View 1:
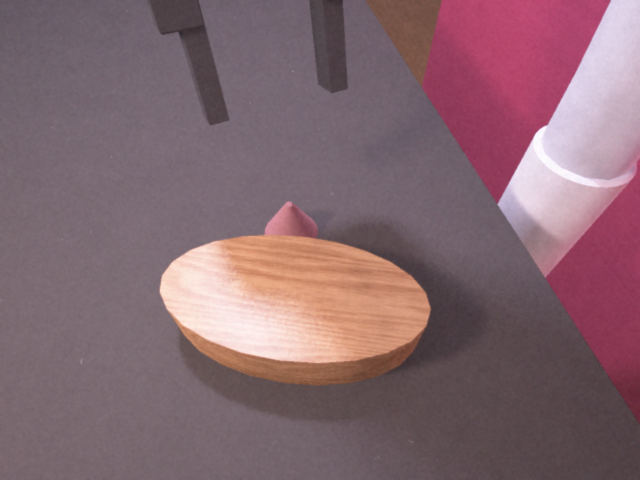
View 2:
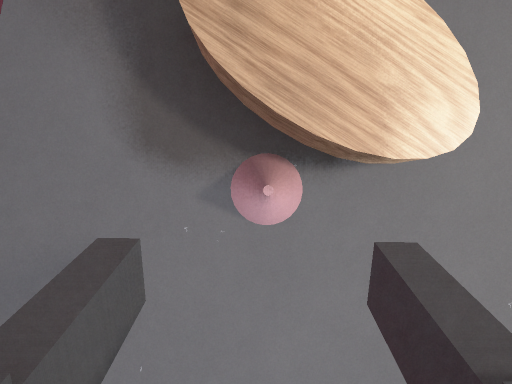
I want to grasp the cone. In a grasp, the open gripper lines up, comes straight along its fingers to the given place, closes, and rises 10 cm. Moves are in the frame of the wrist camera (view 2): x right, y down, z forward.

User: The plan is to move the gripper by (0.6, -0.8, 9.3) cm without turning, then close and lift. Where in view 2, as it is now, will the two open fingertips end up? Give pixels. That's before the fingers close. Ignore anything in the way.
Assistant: (206, 219) and (326, 220)

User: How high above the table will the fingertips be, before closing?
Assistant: 1.6 cm

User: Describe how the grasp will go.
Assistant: It slips out as the fingers close.
